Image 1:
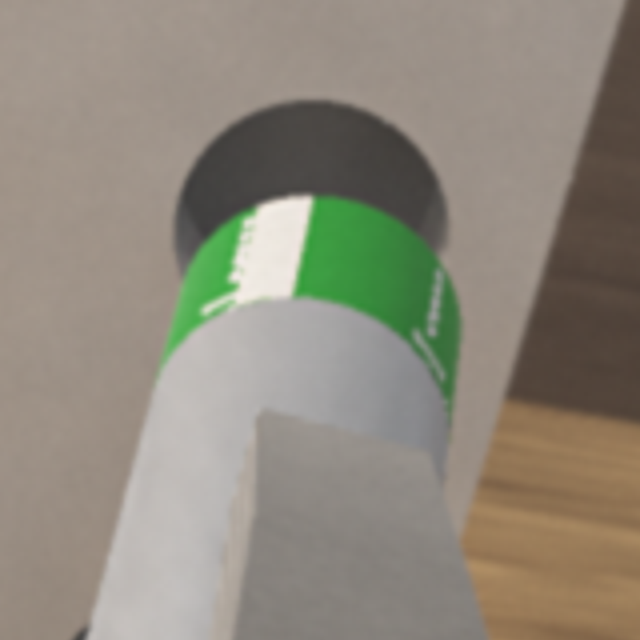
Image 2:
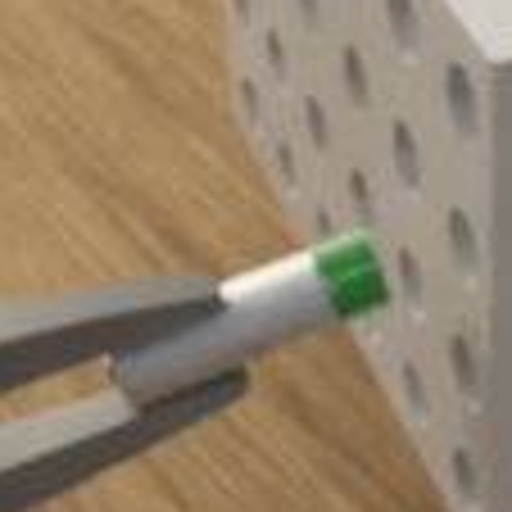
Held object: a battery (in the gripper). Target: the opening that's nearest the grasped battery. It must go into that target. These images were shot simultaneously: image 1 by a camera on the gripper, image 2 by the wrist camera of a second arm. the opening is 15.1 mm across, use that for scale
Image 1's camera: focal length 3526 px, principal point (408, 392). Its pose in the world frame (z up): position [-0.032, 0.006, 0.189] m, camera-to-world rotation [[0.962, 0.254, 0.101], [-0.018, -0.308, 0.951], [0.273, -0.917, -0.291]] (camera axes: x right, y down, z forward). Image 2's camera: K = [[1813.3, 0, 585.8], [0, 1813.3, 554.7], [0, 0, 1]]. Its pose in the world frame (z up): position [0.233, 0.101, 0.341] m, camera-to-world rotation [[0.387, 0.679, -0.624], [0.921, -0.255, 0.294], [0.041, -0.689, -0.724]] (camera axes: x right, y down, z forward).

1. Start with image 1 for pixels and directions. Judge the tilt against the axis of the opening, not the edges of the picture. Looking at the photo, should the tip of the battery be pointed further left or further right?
It should be pointed further left.
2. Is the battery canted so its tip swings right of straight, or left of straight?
Right
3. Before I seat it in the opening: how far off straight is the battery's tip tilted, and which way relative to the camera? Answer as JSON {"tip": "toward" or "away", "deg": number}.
{"tip": "toward", "deg": 11.2}
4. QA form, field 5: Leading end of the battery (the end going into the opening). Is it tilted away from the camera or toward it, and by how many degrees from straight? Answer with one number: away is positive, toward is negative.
-11.2°
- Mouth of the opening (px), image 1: (311, 234)
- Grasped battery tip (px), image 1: (320, 320)
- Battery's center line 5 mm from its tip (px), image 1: (311, 369)
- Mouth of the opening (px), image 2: (464, 247)
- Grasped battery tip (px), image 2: (379, 267)
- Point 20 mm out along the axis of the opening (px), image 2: (359, 272)
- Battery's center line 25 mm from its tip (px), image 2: (248, 318)
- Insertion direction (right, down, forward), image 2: [0.91, -0.27, 0.31]
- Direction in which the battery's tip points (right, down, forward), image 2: [0.92, -0.38, 0.11]
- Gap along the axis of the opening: 16.3 mm
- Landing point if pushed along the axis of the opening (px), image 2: (464, 247)
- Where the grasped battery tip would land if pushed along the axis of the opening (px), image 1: (315, 232)
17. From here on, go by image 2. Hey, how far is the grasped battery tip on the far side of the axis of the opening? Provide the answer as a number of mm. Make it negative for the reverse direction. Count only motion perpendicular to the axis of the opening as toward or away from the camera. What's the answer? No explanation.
-0.2
